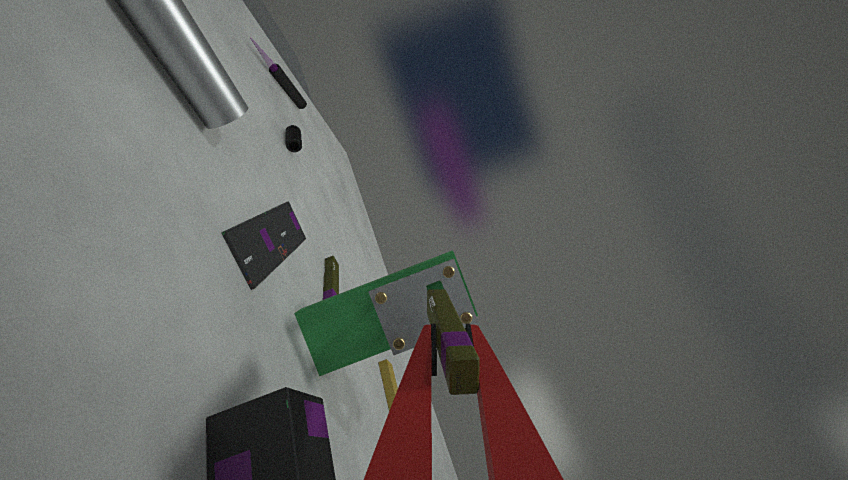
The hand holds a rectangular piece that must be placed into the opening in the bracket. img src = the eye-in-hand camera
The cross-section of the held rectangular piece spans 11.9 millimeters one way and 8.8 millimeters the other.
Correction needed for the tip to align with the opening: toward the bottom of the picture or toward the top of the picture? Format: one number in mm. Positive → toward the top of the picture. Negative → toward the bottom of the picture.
-3.6

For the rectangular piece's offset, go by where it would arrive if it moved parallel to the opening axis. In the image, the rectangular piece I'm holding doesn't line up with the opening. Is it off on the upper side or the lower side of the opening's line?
upper

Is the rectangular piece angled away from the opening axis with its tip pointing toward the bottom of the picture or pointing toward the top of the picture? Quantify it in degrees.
Up, 8 degrees

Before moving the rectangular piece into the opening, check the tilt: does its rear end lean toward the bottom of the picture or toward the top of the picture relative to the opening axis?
Down

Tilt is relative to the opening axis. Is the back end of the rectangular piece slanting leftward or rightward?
It slants rightward.

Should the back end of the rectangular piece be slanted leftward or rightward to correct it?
It should be slanted leftward.

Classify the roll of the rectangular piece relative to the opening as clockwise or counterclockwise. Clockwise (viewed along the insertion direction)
Clockwise

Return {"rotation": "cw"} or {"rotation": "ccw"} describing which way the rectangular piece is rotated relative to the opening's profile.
{"rotation": "cw"}
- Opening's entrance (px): (436, 293)
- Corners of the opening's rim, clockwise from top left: (425, 285), (440, 279), (448, 300), (433, 306)
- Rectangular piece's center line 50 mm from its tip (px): (455, 352)
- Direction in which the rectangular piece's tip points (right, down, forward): [-0.11, -0.18, 0.98]
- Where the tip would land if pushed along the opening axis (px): (435, 286)
